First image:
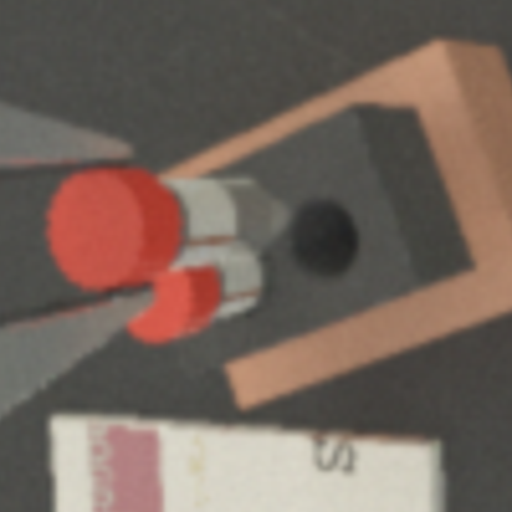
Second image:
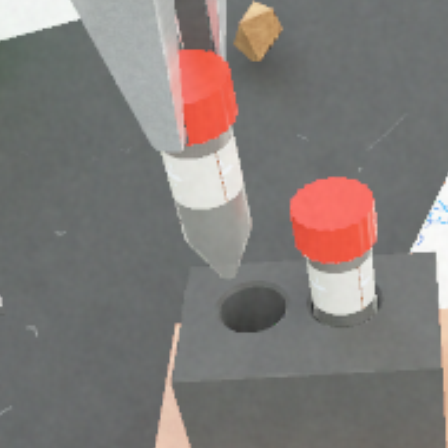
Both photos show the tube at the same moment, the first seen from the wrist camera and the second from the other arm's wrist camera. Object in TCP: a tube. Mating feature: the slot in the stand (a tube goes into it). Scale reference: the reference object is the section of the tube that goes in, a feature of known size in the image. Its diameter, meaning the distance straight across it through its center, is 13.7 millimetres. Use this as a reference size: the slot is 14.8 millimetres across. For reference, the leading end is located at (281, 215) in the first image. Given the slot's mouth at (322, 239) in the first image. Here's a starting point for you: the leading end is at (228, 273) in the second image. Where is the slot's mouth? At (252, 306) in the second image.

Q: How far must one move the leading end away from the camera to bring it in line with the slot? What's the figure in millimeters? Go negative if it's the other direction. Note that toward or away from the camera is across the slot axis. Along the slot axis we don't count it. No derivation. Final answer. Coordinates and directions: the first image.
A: 1
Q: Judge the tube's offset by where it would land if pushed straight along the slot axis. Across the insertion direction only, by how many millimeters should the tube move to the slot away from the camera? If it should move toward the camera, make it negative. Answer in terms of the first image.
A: +1 mm
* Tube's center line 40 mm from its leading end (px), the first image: (130, 227)
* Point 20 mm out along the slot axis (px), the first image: (263, 250)
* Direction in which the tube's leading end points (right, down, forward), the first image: [0.41, -0.04, 0.91]
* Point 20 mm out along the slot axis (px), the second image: (237, 235)
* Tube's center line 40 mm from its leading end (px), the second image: (190, 112)
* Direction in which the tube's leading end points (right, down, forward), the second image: [0.11, 0.64, 0.76]
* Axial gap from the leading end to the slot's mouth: 14 mm
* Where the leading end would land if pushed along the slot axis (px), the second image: (240, 323)
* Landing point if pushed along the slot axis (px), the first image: (322, 209)
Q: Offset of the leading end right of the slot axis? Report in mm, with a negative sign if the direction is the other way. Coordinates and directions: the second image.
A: -3
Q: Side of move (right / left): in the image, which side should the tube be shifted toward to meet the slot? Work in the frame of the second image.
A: Right
